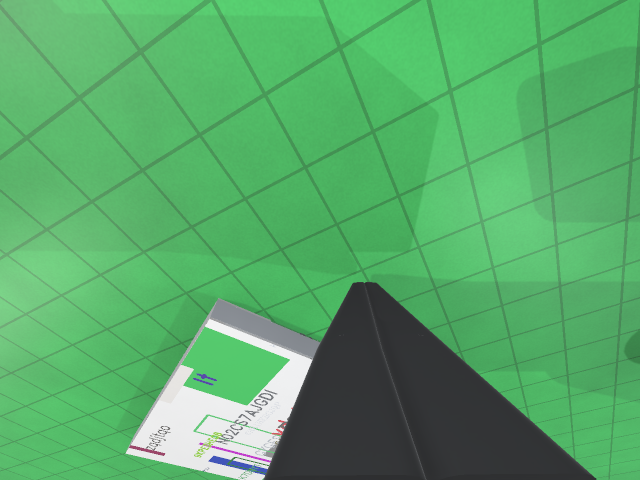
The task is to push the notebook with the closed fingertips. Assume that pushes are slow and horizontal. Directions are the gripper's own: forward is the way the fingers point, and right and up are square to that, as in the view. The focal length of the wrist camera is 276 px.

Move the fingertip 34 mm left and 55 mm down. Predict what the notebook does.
It slides along with almost no turn.

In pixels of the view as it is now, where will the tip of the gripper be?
(282, 374)
